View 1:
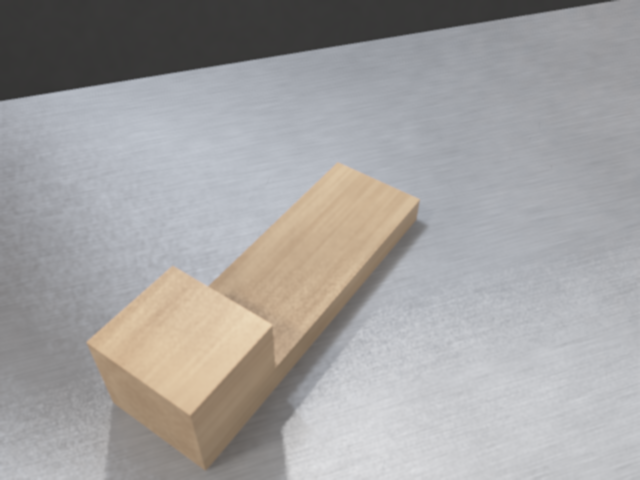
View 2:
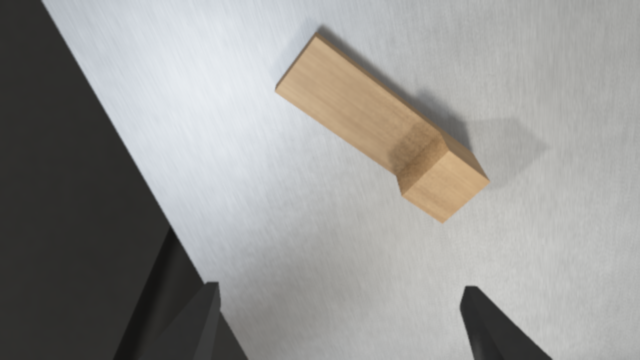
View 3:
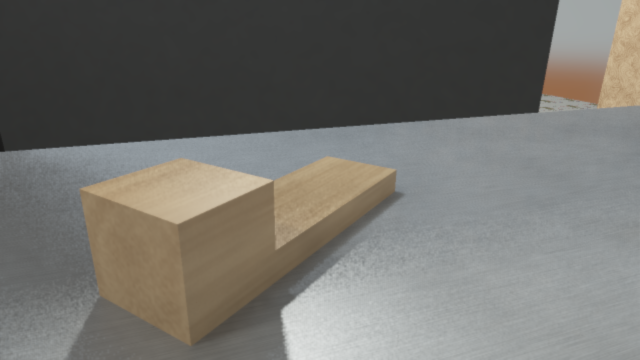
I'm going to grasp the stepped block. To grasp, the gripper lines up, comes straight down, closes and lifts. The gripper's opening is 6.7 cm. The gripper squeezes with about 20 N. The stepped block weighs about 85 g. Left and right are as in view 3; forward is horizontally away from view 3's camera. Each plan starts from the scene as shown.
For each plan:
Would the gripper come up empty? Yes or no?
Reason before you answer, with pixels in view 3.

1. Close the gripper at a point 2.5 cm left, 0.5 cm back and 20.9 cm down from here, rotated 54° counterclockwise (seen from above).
Open fingertips: [276, 180] and [381, 206]
Their height above the table: 0.4 cm
Way in: clear.
The fingers overlap it by 0.9 cm from their tips.
Width at the pads: 4.5 cm
Once gripped, the pads press on it head-on.
Weight: about 85 g
Center of mass: [254, 218], 6.2 cm horizontally from the middle of where it's gripped
The pads can hold that.
Answer: No

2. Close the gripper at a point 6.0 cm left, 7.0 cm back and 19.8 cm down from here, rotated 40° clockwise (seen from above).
Open fingertips: [163, 260] and [292, 200]
Their height above the table: 1.5 cm
Way in: a finger hits the stepped block at [143, 192].
Answer: Yes

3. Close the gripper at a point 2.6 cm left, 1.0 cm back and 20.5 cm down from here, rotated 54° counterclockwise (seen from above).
Open fingertips: [272, 177] and [380, 203]
Their height above the table: 0.8 cm
Way in: clear.
The fingers overlap it by 0.6 cm from their tips.
Width at the pads: 4.5 cm
Once gripped, the pads press on it head-on.
Weight: about 85 g
Center of mass: [254, 218], 5.8 cm horizontally from the middle of where it's gripped
The pads can hold that.
Answer: No

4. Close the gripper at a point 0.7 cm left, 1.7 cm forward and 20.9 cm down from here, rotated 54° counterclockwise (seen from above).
Open fingertips: [307, 168] and [407, 189]
Their height above the table: 0.4 cm
Way in: clear.
The fingers overlap it by 0.9 cm from their tips.
Width at the pads: 4.5 cm
Once gripped, the pads press on it head-on.
Weight: about 85 g
Center of mass: [254, 218], 9.3 cm horizontally from the middle of where it's gripped
The pads can hold that.
Answer: No

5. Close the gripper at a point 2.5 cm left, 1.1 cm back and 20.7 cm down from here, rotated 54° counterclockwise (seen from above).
Open fingertips: [275, 180] and [383, 207]
Their height above the table: 0.6 cm
Way in: clear.
The fingers overlap it by 0.7 cm from their tips.
Width at the pads: 4.5 cm
Once gripped, the pads press on it head-on.
Weight: about 85 g
Center of mass: [254, 218], 5.8 cm horizontally from the middle of where it's gripped
The pads can hold that.
Answer: No

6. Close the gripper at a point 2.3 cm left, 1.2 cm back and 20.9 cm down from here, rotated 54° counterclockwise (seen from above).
Open fingertips: [277, 185] and [386, 212]
Their height above the table: 0.4 cm
Way in: clear.
The fingers overlap it by 1.0 cm from their tips.
Width at the pads: 4.5 cm
Once gripped, the pads press on it head-on.
Weight: about 85 g
Center of mass: [254, 218], 5.7 cm horizontally from the middle of where it's gripped
The pads can hold that.
Answer: No
